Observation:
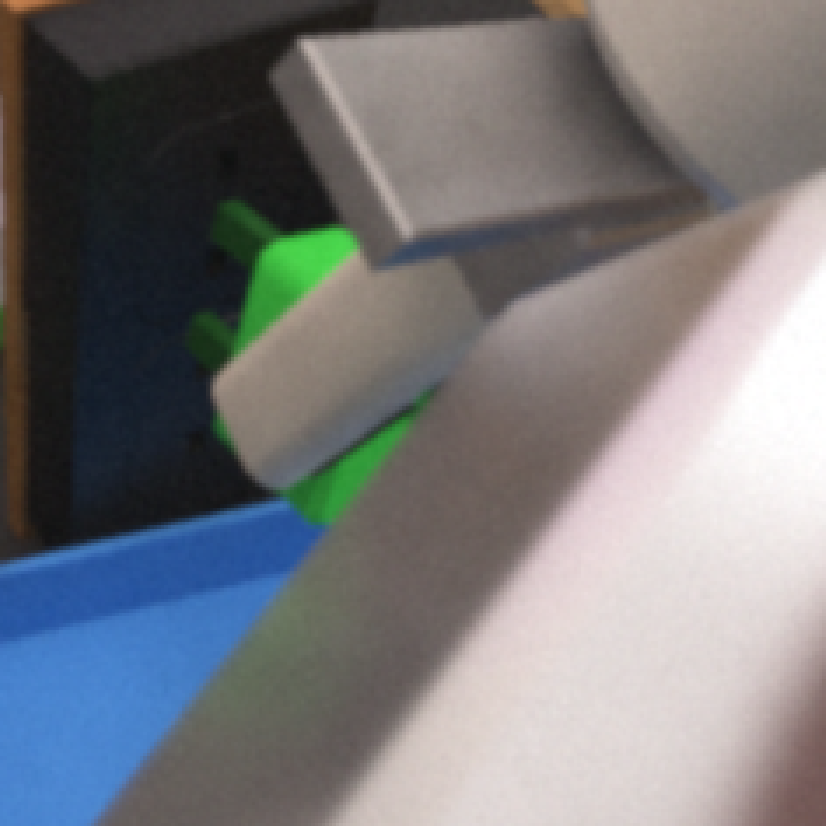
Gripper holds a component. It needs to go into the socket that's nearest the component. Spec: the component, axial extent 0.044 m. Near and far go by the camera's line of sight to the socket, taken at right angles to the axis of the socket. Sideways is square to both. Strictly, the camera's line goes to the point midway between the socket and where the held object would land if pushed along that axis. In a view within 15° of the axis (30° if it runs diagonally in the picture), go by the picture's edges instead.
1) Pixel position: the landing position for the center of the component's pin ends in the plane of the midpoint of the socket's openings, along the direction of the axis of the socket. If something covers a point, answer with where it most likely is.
(159, 224)
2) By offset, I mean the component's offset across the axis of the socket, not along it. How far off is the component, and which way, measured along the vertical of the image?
9.0 mm toward the bottom
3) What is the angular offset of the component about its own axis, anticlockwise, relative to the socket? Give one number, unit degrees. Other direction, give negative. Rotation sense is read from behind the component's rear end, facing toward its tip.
-11
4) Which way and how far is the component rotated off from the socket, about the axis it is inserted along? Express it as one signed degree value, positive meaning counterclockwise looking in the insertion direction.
-11°
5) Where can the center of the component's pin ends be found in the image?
(209, 274)
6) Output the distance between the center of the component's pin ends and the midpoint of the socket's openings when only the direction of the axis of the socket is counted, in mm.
15.5 mm
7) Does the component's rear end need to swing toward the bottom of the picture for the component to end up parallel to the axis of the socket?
Yes
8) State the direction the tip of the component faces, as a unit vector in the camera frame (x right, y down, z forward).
[-0.53, -0.52, 0.67]
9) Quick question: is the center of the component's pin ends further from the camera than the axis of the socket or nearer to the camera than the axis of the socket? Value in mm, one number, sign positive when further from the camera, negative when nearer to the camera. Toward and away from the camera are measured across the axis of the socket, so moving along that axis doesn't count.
-11.0
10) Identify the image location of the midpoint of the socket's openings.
(222, 215)
